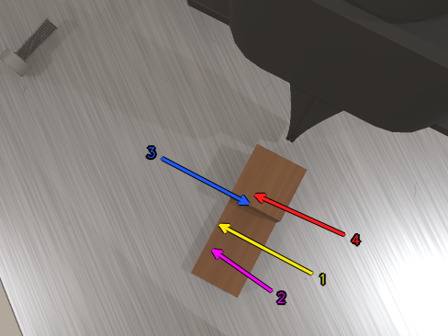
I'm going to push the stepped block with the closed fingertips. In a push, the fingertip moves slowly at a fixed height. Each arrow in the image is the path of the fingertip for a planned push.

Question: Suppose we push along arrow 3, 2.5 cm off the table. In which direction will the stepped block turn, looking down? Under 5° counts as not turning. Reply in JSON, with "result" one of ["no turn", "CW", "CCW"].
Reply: {"result": "no turn"}
